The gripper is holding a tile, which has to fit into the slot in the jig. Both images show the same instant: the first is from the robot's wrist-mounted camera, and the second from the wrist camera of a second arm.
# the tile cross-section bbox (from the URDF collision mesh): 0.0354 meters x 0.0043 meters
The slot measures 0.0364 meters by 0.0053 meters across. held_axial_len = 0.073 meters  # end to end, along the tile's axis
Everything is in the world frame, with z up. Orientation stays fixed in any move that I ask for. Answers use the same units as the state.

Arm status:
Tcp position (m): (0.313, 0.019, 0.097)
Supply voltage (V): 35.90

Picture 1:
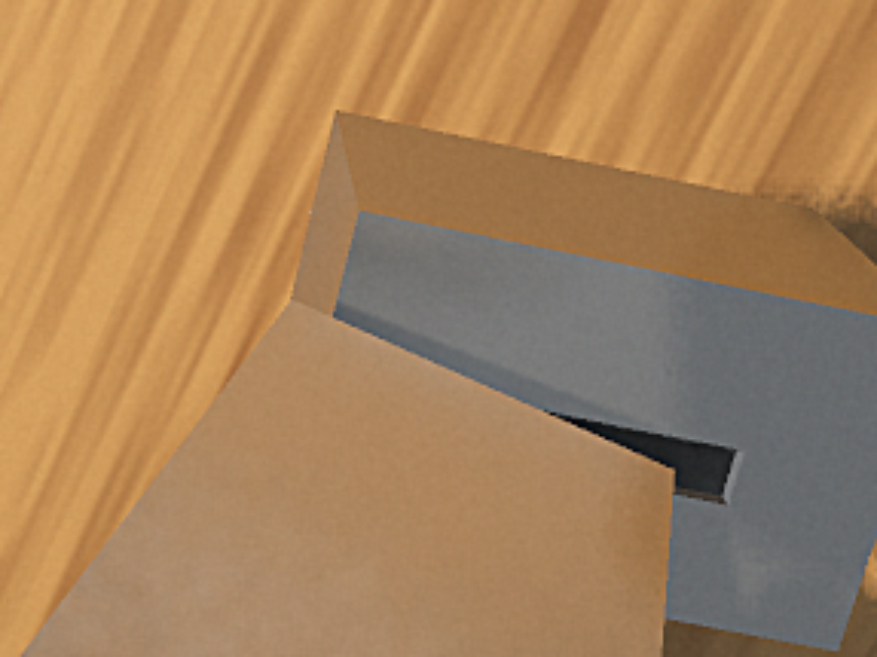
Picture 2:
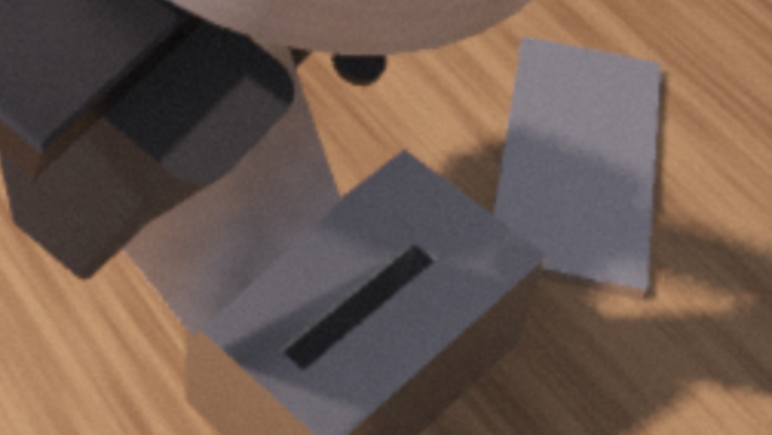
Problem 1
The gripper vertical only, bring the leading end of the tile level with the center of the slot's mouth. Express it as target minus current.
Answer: (0.000, 0.000, -0.017)
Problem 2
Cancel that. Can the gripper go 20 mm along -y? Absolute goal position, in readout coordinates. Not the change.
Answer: (0.313, -0.001, 0.097)
